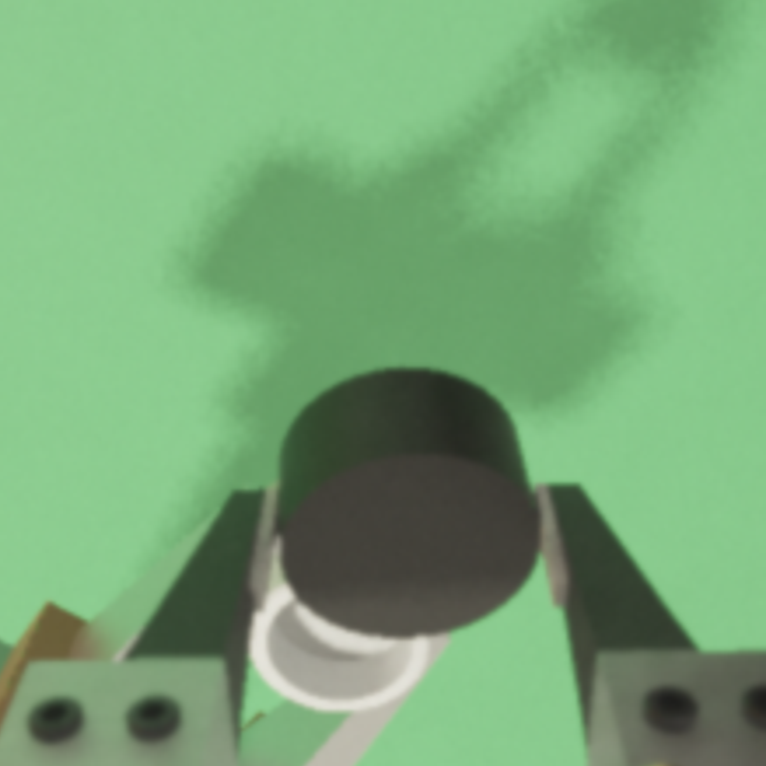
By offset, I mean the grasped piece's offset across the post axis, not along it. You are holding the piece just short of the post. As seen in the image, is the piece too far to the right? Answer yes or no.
Yes
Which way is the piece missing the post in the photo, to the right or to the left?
It's missing it to the right.
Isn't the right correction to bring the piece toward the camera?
No
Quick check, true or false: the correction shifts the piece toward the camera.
False
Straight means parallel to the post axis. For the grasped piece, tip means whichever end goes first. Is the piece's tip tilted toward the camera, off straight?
Yes.
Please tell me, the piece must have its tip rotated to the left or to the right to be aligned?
To the right.
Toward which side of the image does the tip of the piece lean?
Left
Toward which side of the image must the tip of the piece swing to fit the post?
Right
